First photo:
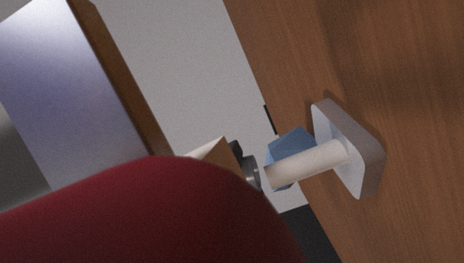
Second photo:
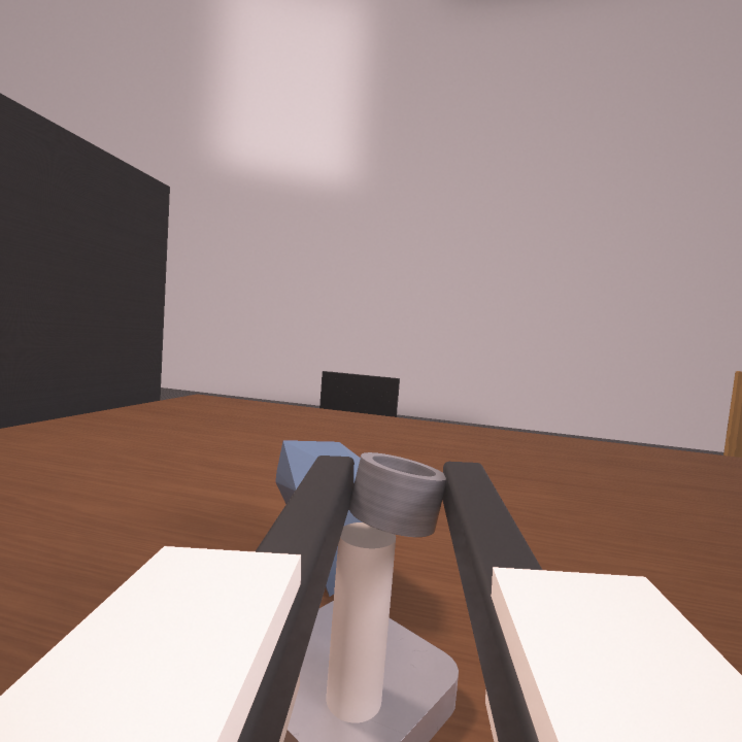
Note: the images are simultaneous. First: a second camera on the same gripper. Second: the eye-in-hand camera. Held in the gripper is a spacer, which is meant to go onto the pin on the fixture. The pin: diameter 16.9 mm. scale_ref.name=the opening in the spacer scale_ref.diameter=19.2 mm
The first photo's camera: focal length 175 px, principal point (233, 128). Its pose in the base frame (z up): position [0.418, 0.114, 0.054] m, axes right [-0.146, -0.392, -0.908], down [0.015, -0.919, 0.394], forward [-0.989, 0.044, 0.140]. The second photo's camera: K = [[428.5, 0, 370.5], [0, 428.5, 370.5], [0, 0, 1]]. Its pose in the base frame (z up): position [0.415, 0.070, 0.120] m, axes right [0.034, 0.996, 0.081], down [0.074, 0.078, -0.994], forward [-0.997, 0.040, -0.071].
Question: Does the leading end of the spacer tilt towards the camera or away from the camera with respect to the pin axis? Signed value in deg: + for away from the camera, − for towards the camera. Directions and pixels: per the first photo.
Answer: -2.0
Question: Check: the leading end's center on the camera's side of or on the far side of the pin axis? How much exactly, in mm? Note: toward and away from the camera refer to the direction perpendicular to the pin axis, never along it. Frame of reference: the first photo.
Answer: camera's side, 2.6 mm
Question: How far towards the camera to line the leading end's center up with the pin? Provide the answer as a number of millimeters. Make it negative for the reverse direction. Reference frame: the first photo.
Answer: -2.6
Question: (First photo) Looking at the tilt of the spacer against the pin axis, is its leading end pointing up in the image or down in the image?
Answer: down
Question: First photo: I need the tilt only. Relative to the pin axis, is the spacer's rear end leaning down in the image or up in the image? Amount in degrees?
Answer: up, 10.0 degrees
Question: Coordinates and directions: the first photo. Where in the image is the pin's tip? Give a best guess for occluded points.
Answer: (268, 178)
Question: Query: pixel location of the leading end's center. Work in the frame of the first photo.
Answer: (256, 172)
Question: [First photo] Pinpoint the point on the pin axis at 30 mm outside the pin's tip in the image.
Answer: (229, 192)
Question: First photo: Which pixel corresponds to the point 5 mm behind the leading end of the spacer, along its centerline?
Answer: (249, 174)
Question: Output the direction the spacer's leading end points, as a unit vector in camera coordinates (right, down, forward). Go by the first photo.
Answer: [0.94, -0.24, -0.22]
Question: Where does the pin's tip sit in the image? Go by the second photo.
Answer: (367, 534)
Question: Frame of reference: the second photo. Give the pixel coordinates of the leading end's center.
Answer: (391, 518)
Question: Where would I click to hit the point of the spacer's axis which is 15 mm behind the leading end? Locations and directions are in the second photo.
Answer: (403, 468)
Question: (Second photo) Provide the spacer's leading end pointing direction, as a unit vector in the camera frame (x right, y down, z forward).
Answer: [-0.24, 0.97, -0.01]
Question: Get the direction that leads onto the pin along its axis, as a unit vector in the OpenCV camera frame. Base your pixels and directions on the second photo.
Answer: [-0.08, 0.99, 0.07]
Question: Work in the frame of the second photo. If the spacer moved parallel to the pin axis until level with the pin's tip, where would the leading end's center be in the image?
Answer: (389, 537)
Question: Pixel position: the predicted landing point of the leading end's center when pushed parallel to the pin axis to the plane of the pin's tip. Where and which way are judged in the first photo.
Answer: (264, 169)
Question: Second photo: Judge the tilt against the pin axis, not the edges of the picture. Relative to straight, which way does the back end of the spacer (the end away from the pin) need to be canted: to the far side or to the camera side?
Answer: Camera side
